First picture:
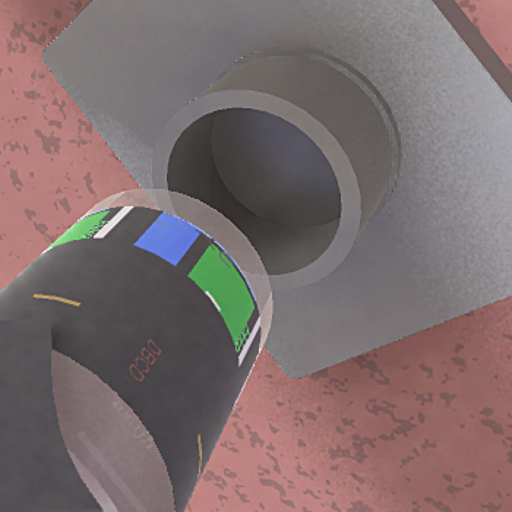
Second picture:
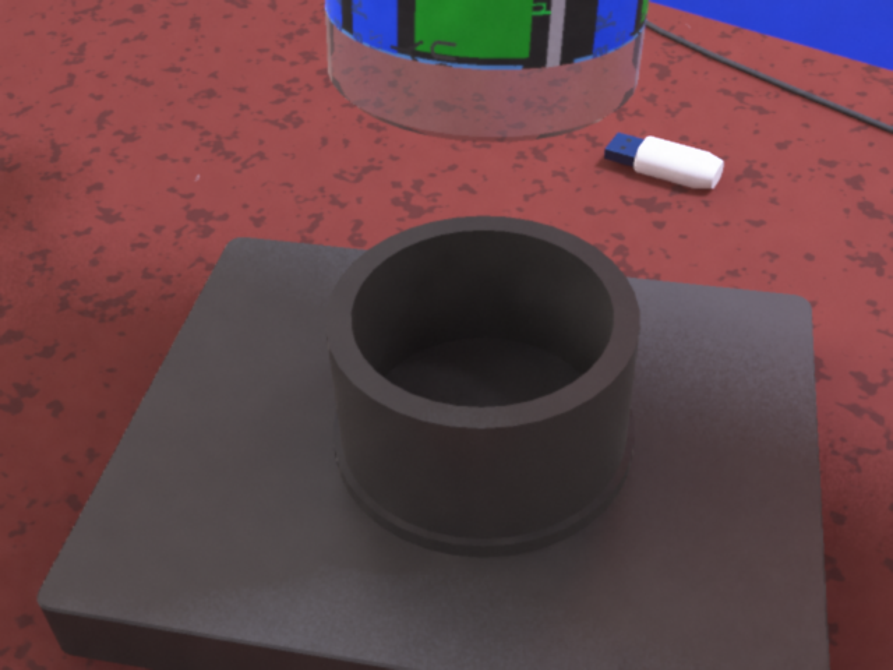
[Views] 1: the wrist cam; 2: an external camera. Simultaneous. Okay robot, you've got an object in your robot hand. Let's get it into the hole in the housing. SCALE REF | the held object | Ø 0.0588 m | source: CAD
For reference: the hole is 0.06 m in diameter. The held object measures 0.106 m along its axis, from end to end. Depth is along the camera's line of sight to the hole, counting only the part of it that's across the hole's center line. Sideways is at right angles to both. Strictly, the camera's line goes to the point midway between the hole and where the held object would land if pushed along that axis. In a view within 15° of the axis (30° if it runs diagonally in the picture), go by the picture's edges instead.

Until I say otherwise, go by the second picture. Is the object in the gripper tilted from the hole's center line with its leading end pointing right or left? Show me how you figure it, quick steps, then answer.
Leading end at (482, 76)
10 mm back along its center line: (484, 26)
If it were straight, that would be at (481, 29)
The difference has a component of 2.9 px right
At about 5.38 px/mm, that's 2.9 / 5.38 = 0.5 mm
Its tail end leans asin(0.5 / 10) = 3° that way, so its leading end points left
Answer: Left
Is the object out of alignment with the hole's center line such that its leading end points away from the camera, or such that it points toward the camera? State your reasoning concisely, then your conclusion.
If it were straight, the object would be seen about 60° from end-on
It's seen about 67° from end-on
Its tail end leans 67 - 60 = 7° away from the camera, so its leading end points toward the camera
Answer: Toward
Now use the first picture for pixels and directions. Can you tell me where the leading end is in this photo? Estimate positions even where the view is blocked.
(166, 286)
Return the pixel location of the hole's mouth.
(249, 194)
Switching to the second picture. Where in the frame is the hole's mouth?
(481, 311)
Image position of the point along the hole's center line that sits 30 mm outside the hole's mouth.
(480, 205)
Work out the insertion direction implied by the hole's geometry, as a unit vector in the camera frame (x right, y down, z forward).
[0.03, 0.72, 0.69]
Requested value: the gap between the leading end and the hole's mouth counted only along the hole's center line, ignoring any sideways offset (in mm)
60.2 mm
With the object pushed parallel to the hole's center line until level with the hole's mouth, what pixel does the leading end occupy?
(484, 310)
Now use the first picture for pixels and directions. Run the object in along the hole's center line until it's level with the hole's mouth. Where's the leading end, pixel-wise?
(250, 195)
